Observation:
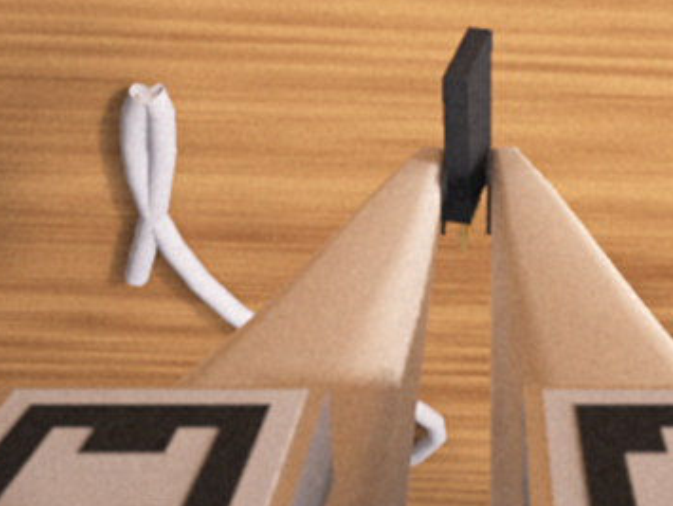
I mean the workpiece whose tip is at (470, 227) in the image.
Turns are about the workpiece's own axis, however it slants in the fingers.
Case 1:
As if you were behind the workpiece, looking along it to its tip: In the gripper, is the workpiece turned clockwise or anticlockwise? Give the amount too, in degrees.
13° clockwise
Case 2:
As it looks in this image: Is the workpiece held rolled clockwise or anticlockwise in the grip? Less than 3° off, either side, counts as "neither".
clockwise
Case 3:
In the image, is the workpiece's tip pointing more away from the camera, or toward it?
away
